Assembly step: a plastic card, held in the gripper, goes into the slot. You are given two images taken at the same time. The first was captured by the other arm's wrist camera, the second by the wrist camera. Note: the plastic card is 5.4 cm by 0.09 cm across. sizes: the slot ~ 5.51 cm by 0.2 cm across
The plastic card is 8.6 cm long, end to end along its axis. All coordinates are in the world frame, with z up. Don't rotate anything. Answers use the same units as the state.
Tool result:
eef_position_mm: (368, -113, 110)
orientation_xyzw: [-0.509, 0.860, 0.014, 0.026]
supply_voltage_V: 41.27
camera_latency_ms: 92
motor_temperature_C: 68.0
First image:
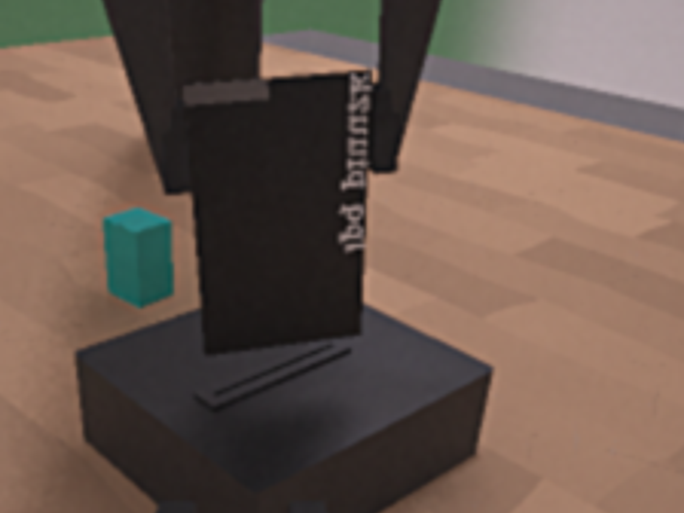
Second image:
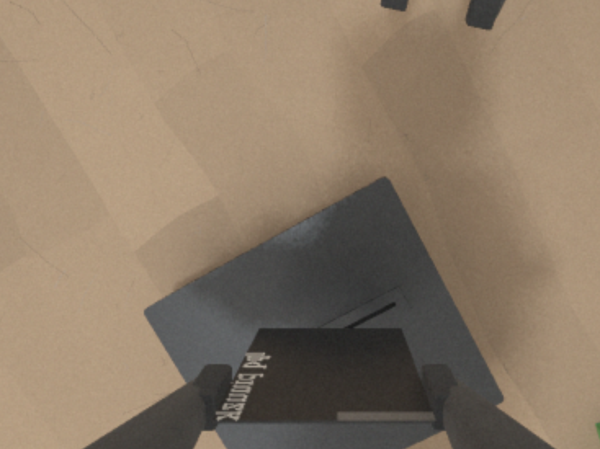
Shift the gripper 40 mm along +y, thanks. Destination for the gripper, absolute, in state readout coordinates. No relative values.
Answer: (368, -73, 110)
